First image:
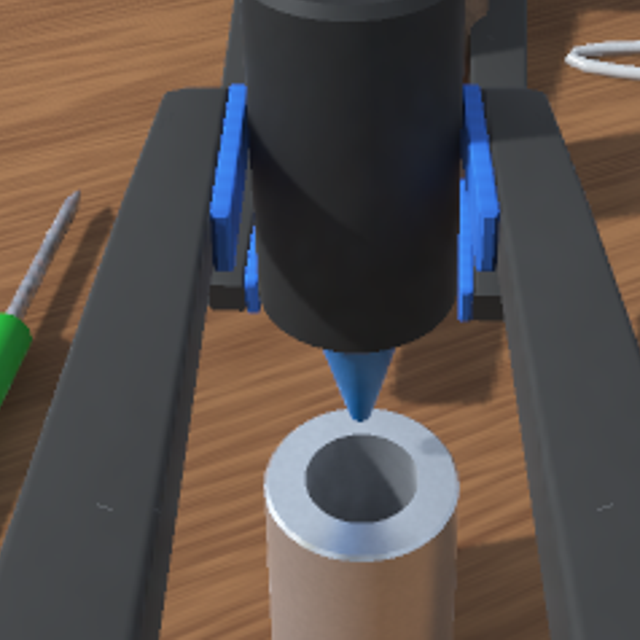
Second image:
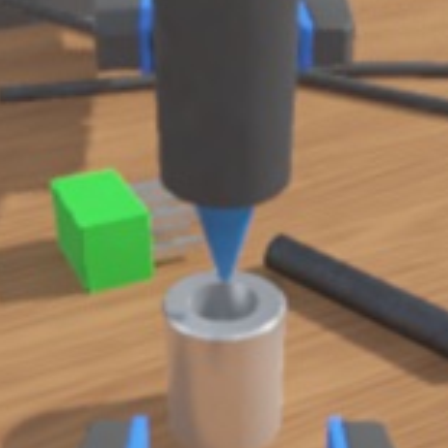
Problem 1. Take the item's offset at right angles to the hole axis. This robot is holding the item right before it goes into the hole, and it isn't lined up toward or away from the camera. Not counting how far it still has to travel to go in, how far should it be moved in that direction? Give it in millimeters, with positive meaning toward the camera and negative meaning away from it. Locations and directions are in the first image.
+2.8 mm
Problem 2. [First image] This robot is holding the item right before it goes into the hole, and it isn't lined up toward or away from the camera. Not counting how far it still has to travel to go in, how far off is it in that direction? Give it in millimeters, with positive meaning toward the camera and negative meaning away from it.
-2.8 mm
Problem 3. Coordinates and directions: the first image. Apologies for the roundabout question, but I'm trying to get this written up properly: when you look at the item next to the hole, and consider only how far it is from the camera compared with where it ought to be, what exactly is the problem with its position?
It's too far from the camera
